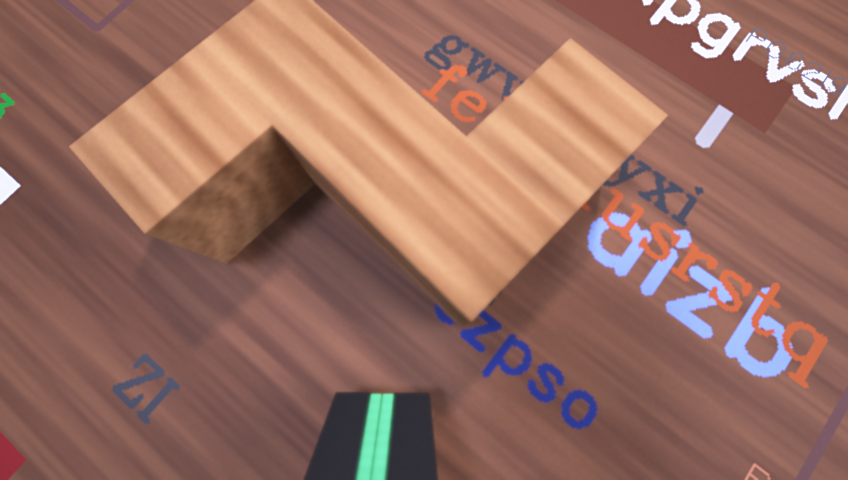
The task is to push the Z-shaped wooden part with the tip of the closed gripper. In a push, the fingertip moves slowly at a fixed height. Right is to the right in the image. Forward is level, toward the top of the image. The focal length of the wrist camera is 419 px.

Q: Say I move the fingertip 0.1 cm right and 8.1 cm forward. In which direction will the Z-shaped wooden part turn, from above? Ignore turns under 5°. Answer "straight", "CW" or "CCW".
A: CCW

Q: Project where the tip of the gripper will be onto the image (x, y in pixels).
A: (393, 95)

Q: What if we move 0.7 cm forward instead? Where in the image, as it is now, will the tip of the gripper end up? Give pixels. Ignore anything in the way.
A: (384, 384)
